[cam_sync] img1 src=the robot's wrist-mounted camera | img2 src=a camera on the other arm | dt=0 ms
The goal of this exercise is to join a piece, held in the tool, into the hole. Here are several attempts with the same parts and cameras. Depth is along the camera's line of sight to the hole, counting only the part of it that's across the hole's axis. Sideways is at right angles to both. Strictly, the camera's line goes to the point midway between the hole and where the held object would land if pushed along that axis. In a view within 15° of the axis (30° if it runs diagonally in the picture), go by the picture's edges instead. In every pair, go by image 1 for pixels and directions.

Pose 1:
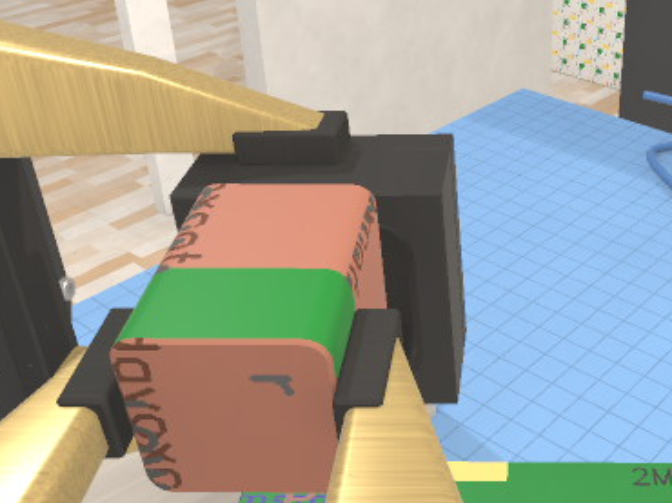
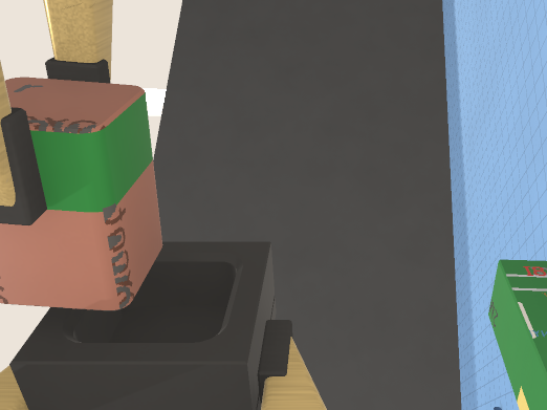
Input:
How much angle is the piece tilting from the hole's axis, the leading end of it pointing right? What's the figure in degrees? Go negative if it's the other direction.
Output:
-2
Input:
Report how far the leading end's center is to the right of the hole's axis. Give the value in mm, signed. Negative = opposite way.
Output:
-6.9
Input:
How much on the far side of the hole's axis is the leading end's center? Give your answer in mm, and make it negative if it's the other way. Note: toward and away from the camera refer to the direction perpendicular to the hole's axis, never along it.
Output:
-13.0
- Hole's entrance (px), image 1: x=322, y=307
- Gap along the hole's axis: 6.3 mm

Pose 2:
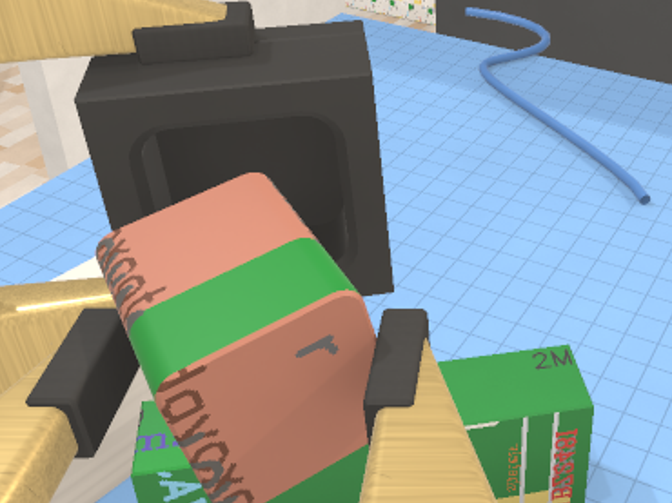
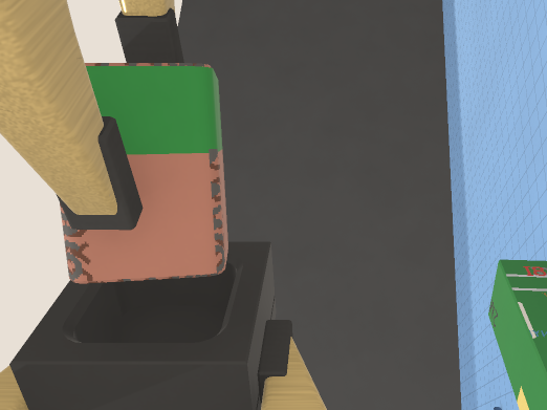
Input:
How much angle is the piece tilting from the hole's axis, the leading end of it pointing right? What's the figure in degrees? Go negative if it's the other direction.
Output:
-19
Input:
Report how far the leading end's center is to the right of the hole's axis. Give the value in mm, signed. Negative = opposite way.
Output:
-5.4
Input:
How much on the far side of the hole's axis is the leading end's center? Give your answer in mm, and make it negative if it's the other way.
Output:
4.6
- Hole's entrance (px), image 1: x=250, y=207
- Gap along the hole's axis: 11.6 mm

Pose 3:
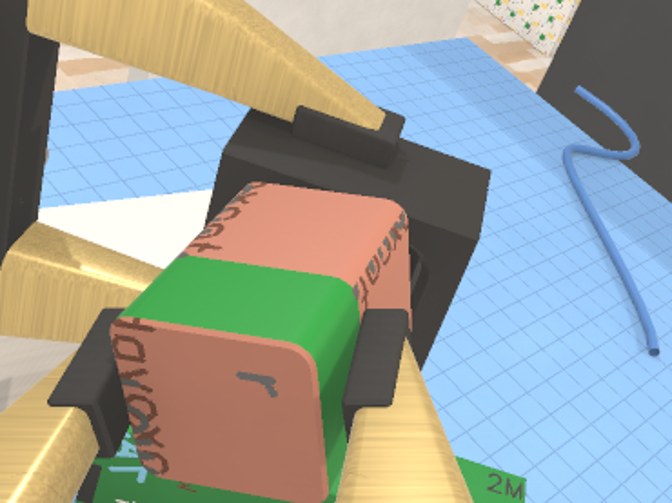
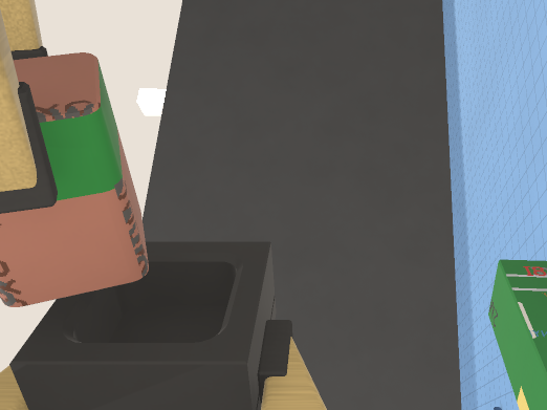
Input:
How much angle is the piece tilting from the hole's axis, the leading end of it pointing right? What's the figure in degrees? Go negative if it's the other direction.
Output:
9
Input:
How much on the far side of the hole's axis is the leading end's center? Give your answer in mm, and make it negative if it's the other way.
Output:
-15.3
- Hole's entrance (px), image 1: x=320, y=293
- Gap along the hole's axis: 10.1 mm

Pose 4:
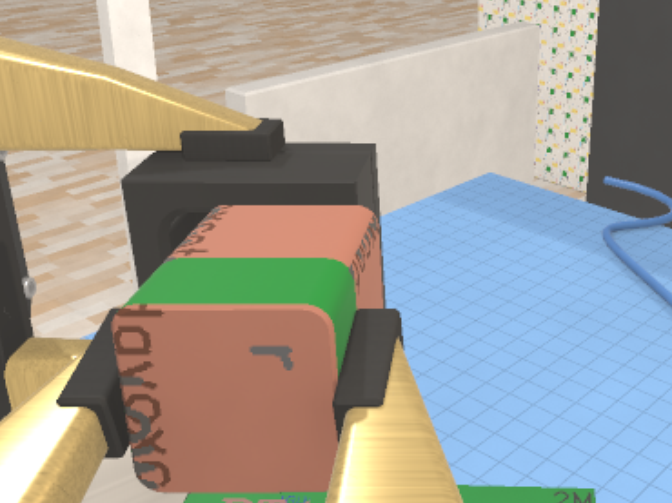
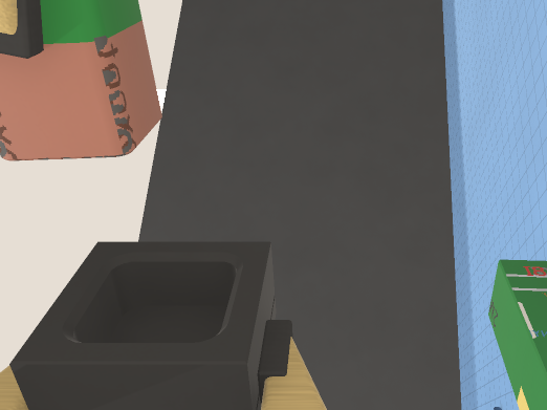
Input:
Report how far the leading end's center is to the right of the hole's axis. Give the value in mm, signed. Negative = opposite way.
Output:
6.8
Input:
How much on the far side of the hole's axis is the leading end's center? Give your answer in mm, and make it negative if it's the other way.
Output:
-22.5
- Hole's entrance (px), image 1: x=250, y=286
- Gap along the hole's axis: 29.0 mm

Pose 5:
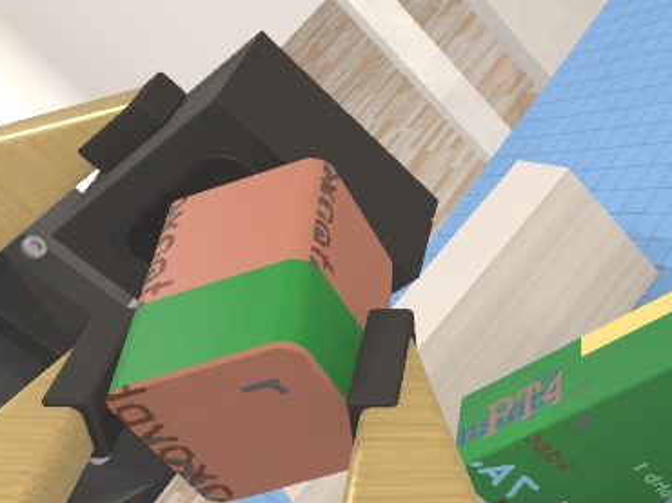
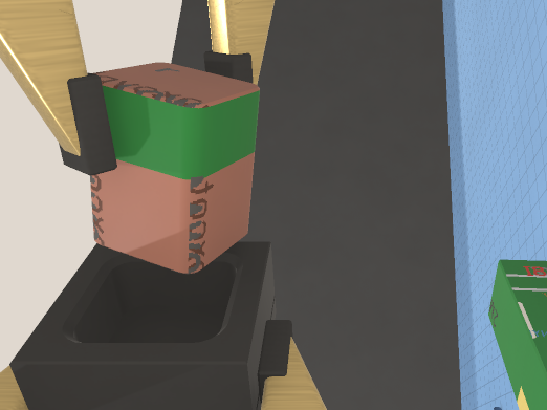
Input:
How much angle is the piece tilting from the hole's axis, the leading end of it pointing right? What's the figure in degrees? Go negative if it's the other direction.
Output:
-9
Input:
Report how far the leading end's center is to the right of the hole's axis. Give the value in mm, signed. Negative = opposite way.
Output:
6.0
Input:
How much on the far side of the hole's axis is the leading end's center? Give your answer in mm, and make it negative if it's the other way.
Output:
-13.5
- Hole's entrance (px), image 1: x=234, y=258
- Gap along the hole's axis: 5.5 mm

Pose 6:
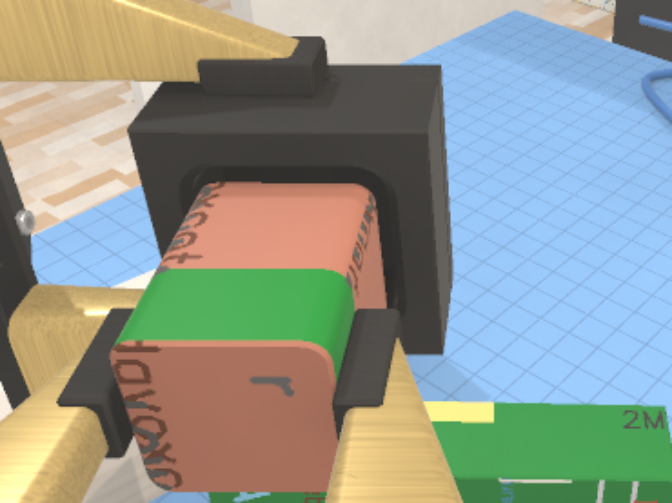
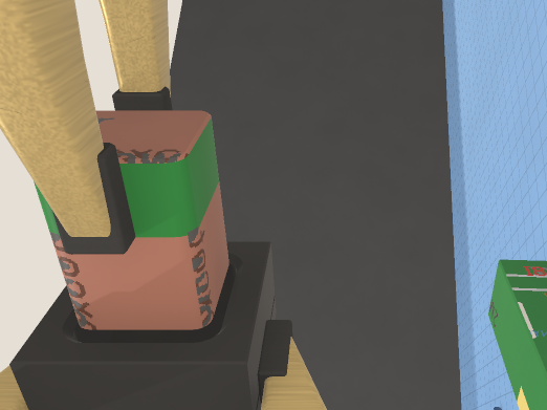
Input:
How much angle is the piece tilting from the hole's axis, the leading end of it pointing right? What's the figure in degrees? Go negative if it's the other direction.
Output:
0
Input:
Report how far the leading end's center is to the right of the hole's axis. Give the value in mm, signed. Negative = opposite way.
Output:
0.0
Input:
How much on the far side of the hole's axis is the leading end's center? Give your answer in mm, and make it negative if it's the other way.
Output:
0.0
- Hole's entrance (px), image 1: x=297, y=252
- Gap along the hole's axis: 0.2 mm
